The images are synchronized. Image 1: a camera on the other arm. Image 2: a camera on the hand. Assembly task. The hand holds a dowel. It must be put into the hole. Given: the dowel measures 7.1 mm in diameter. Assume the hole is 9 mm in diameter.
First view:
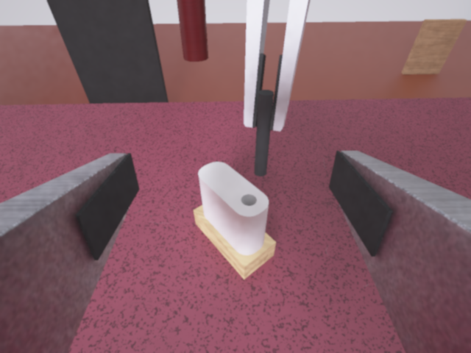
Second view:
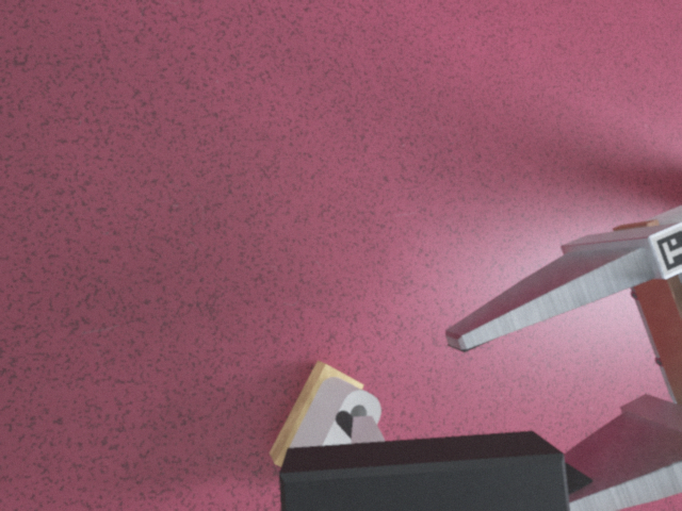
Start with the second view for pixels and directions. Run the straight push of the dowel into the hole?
No. Swing the dowel's rear end 3.0° right, pivoting on its tip. Shift the dowel 12.4 mm right and 2.3 mm down in the image. Then guide it straight in.
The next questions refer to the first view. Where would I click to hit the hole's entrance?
(248, 199)
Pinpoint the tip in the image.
(260, 172)
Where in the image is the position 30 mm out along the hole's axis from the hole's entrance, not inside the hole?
(250, 158)
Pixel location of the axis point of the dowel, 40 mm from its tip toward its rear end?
(265, 105)
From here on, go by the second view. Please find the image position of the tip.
(342, 418)
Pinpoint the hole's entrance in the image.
(358, 414)
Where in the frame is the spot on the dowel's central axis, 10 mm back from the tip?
(349, 425)
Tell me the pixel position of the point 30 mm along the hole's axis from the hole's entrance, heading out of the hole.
(386, 433)
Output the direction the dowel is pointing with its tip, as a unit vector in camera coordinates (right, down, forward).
[-0.29, 0.10, 0.95]
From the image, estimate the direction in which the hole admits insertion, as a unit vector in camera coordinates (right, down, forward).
[-0.34, 0.12, 0.93]
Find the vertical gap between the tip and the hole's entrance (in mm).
11.2 mm
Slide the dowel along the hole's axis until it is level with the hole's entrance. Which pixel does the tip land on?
(334, 411)
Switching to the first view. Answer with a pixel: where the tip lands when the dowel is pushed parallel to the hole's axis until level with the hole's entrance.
(259, 186)
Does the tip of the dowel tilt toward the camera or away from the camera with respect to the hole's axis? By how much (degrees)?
Toward, 3.2°
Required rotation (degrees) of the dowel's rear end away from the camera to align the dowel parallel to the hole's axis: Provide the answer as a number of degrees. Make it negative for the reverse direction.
-3.2
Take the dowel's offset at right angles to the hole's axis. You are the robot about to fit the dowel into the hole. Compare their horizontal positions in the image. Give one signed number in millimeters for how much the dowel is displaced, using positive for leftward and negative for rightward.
-5.5 mm
